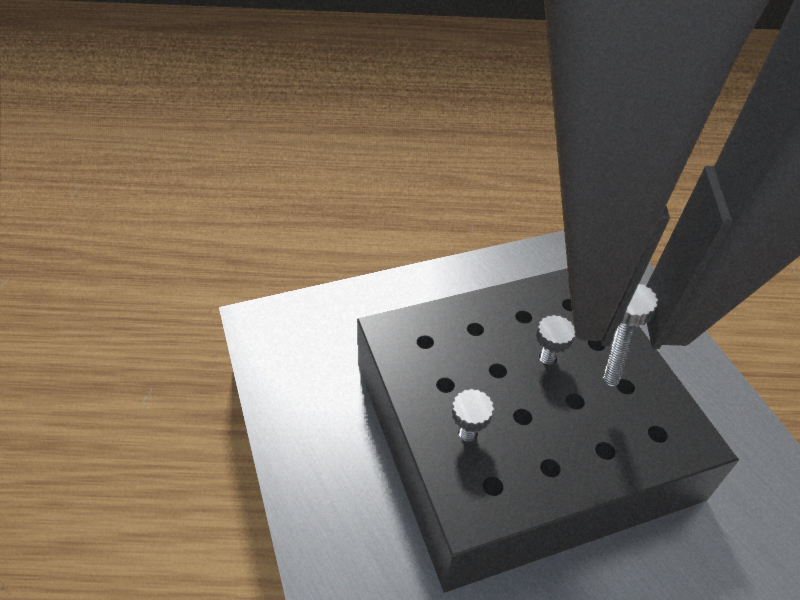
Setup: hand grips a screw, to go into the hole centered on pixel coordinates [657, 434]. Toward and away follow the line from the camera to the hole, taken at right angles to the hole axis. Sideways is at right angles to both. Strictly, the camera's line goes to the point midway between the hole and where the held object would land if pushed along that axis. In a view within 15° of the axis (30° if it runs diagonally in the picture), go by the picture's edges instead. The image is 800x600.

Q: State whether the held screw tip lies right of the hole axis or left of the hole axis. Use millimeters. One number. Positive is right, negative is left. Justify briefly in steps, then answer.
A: Leading end at (611, 380), hole at (657, 434)
Gap along the axis ≈ 7.1 mm
Pushed straight in, it lands at (601, 401)
Its miss has a component of 64.6 px left
Scale that way ≈ 5.55 px/mm
Offset = 64.6 / 5.55 = 11.6 mm
So: -11.6
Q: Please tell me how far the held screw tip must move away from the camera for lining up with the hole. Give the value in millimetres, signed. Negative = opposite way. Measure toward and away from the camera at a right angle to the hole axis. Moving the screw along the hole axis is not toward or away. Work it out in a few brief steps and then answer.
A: Leading end at (611, 380), hole at (657, 434)
Gap along the axis ≈ 7.1 mm
Pushed straight in, it lands at (601, 401)
Its miss has a component of 3.6 px away from the camera
Scale that way ≈ 4.11 px/mm
Offset = 3.6 / 4.11 = 0.9 mm
So: -0.9
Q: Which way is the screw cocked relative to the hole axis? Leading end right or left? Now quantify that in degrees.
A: Right, 4 degrees
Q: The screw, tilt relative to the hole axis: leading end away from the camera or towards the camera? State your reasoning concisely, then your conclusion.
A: If it were straight, the screw would be seen about 40° from end-on
It's seen about 36° from end-on
Its upper end leans 40 - 36 = 4° towards the camera, so its leading end points away from the camera
So: Away
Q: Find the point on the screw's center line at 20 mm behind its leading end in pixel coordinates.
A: (630, 311)
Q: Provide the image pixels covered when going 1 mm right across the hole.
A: 5.7
